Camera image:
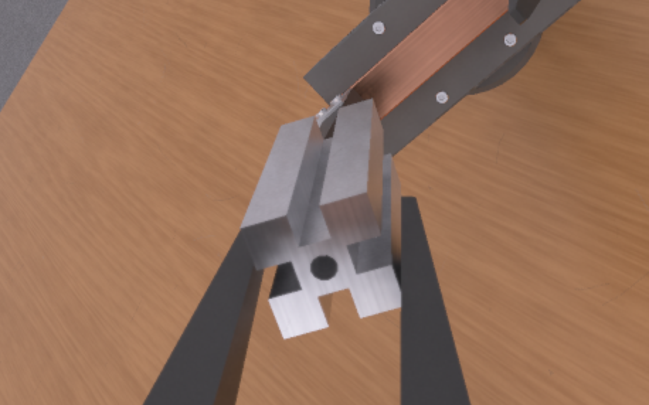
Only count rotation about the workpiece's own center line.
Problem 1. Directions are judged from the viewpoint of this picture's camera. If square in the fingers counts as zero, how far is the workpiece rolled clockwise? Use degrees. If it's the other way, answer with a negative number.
-17

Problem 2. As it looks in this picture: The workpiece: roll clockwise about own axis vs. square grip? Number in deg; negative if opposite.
-17

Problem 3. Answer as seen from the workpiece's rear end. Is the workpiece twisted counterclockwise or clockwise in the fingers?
counterclockwise

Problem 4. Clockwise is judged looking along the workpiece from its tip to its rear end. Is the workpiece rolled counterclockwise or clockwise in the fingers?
clockwise
